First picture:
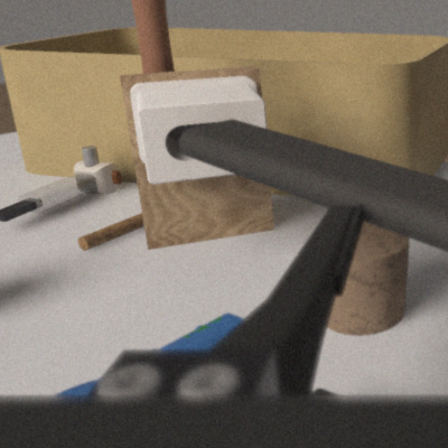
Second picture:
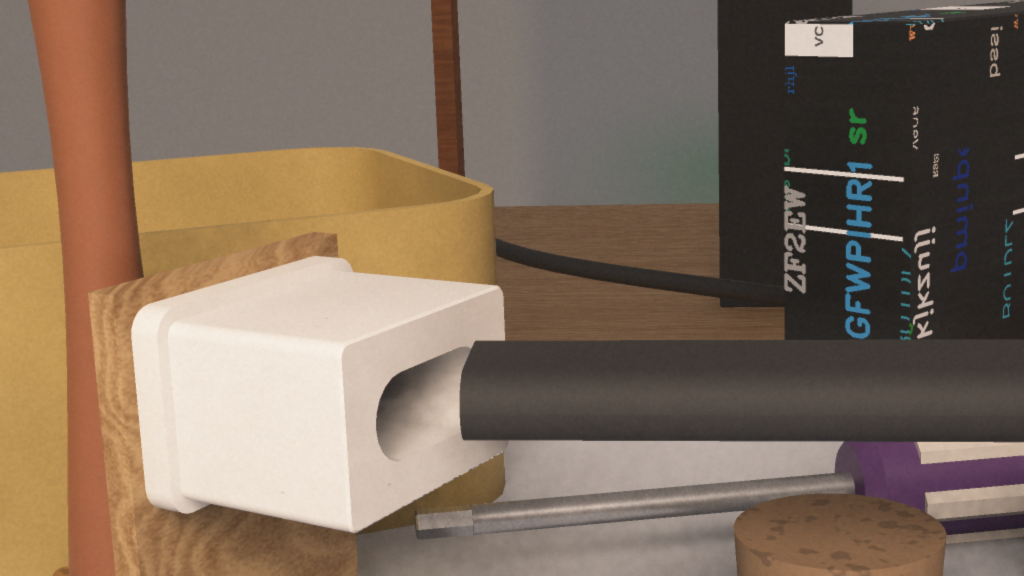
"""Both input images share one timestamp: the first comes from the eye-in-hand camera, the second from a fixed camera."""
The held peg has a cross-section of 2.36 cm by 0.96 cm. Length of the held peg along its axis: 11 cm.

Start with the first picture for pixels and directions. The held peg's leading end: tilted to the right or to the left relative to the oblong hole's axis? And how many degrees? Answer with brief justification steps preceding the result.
Leading end at (212, 137)
50 mm back along its center line: (313, 170)
If it were straight, that would be at (233, 184)
The difference has a component of 80.8 px to the right
At about 3.79 px/mm, that's 80.8 / 3.79 = 21.3 mm
Its back end leans asin(21.3 / 50) = 25° that way, so its leading end points to the left
Final answer: Left, 25°
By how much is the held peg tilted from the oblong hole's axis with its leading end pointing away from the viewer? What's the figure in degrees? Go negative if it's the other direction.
-8
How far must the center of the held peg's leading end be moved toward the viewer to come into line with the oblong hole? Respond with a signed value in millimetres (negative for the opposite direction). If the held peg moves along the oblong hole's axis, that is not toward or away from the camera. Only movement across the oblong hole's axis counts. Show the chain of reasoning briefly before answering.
The first picture: leading end at (212, 137), oblong hole at (207, 140)
The second picture: leading end at (469, 388), oblong hole at (432, 402)
Let g be the gap along the axis, d the offset away from the first picture's camera, and s the offset to the right in the first picture
s ≈ 1.9 mm
In the first picture it looks -0.4 mm out along the axis: 0.26 g + 0.96 d - 0.01 s = -0.4
In the second picture it looks 4.8 mm out along the axis: 0.83 g + 0.32 d + 0.45 s = 4.8
Solving: g = 5.5 mm, d = -1.9 mm
Final answer: -1.9
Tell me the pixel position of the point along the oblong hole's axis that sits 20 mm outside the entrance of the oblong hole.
(214, 157)
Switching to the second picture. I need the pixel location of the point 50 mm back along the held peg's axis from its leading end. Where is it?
(840, 388)
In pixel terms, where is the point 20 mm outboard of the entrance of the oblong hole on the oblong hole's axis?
(558, 420)
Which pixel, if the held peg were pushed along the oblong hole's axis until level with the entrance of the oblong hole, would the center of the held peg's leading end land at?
(437, 384)
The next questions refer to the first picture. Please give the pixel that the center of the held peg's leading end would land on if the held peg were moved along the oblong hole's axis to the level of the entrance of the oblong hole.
(210, 133)
